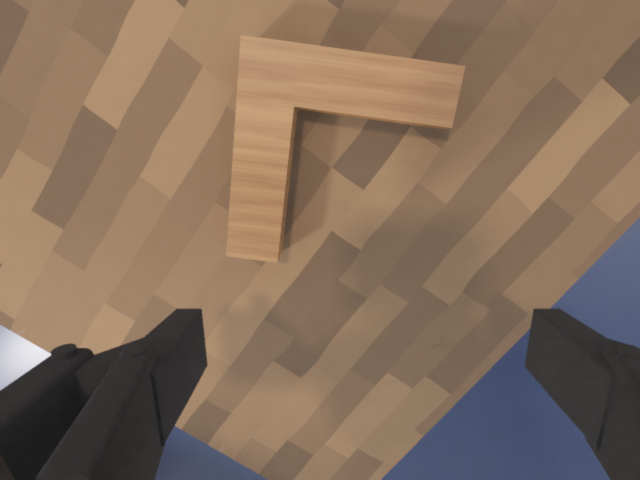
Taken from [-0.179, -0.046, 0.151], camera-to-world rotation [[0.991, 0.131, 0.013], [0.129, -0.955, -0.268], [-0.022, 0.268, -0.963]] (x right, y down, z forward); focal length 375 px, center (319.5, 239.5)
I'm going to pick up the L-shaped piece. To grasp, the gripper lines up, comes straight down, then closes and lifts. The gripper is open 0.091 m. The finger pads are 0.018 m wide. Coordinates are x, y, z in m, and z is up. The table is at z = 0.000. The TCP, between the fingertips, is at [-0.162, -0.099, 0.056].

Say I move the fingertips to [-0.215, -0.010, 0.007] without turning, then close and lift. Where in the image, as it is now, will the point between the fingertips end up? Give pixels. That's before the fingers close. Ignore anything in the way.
[240, 15]

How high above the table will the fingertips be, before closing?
0.007 m

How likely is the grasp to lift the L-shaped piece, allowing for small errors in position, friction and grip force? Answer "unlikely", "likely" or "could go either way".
unlikely

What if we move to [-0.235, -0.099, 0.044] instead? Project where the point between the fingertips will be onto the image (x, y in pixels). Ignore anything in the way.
[127, 287]
